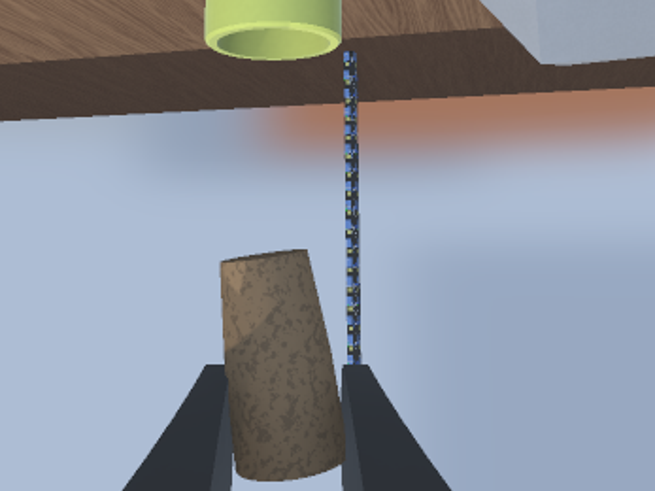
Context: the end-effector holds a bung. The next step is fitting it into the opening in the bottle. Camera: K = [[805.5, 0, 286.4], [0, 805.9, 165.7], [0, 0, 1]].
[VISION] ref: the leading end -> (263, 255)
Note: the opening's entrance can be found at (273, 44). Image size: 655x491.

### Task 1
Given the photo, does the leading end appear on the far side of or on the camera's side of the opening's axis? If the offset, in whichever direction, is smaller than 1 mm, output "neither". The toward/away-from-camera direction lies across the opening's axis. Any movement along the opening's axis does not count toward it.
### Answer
Far side
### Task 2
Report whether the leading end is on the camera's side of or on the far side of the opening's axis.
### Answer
Far side
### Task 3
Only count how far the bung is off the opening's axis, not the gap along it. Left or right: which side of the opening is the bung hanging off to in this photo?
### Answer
left
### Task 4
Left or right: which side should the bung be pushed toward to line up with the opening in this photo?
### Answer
right
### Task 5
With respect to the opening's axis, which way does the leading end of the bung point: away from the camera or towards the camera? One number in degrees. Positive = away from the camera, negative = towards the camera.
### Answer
-3
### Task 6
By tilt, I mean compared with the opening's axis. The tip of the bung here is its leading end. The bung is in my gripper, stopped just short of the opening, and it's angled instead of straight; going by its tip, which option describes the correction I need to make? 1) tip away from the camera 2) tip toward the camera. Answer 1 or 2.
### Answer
1
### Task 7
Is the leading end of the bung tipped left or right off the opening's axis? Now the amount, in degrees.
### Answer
8° left
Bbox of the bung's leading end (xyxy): [219, 248, 307, 262]
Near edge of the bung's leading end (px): (263, 258)
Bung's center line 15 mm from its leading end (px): (280, 372)
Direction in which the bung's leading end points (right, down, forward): [-0.14, -0.99, 0.05]
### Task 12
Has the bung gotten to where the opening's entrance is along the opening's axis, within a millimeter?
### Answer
No
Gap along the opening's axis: 25.8 mm
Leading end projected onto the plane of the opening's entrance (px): (263, 58)
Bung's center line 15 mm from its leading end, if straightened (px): (263, 375)
